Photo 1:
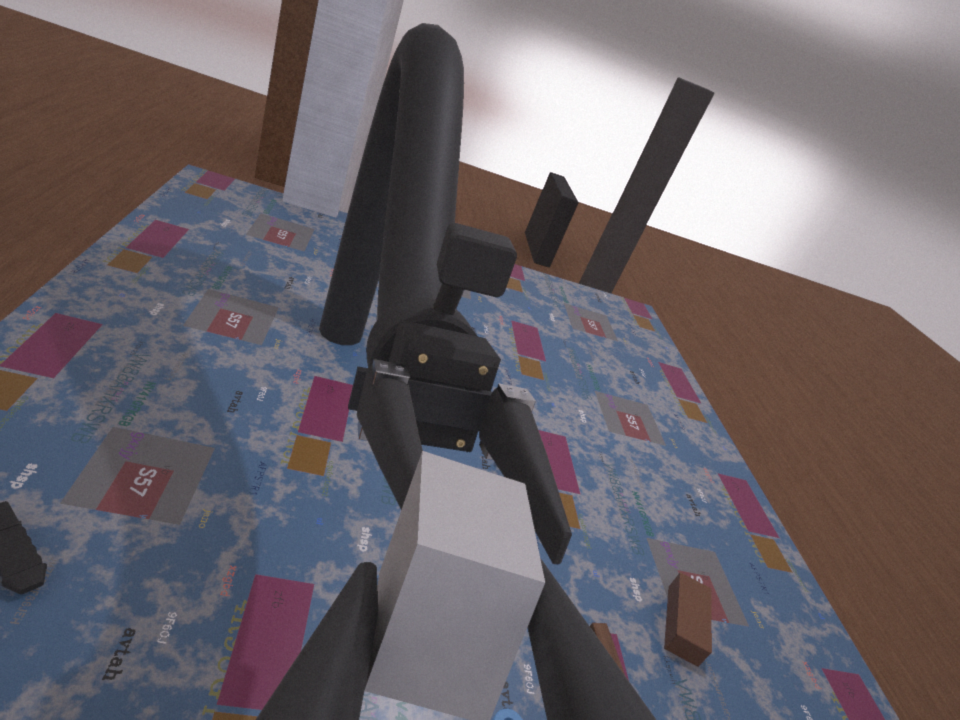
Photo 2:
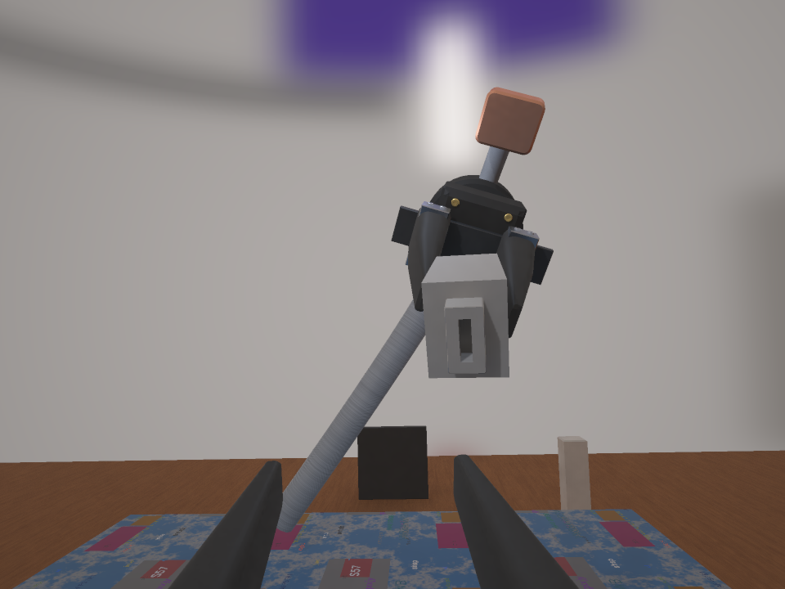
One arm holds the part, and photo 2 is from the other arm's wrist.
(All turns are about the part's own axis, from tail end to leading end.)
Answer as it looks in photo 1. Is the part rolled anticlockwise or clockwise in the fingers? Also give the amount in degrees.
20° clockwise
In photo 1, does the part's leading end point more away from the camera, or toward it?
away
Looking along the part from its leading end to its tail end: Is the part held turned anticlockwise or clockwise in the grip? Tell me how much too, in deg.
20° anticlockwise
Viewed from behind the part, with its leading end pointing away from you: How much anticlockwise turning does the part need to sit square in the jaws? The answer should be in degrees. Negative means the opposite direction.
20
